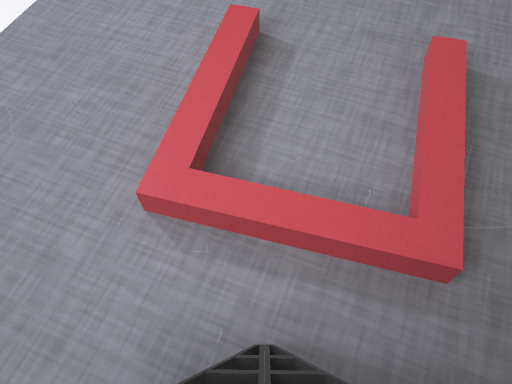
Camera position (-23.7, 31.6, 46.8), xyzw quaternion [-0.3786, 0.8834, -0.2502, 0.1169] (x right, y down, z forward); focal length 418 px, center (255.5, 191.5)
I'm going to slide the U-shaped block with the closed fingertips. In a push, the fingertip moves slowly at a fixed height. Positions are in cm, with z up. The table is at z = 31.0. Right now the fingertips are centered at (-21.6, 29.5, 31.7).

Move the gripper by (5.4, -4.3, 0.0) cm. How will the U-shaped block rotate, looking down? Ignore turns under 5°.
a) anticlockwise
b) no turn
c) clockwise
c
